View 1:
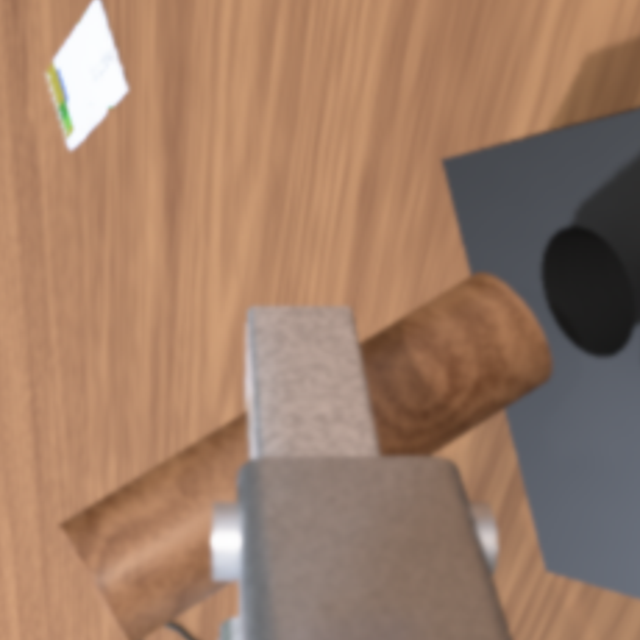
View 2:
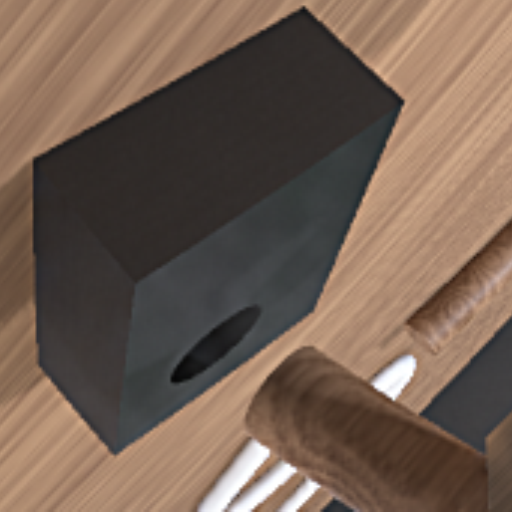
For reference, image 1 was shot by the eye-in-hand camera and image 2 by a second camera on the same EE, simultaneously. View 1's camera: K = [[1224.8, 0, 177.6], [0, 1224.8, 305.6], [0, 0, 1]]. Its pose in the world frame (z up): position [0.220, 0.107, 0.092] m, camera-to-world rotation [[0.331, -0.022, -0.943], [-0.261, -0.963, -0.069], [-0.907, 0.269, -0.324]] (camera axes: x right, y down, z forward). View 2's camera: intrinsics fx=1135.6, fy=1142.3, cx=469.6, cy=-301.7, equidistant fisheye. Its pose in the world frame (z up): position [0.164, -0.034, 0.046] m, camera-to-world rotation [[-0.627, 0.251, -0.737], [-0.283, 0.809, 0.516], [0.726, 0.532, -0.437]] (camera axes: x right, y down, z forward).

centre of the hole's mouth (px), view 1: (586, 292)
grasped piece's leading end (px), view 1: (507, 328)
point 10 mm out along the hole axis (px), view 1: (504, 319)
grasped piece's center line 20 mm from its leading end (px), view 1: (342, 431)
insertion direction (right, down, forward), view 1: [0.91, -0.27, 0.32]
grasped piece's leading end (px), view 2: (282, 391)
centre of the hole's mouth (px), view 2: (216, 344)
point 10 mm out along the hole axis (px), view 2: (277, 408)
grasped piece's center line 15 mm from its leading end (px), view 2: (392, 466)
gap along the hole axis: 9.0 mm
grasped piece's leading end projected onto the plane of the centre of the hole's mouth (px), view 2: (227, 334)
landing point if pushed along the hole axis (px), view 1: (580, 304)
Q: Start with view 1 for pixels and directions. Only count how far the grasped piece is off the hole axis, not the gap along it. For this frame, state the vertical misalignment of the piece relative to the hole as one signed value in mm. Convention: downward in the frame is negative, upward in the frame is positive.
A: -1.0 mm
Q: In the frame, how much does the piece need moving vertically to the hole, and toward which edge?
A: 1.0 mm, toward the top edge
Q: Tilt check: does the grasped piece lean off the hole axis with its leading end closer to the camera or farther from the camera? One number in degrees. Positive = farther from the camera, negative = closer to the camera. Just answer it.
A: -8
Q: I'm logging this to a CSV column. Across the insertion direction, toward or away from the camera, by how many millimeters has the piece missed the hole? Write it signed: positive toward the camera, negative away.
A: -1.5
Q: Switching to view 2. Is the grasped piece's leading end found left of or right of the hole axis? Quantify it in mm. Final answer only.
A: 1.7 mm right
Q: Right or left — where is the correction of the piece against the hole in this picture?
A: Left
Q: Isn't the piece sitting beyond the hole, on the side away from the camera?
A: No
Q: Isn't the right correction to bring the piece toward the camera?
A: No
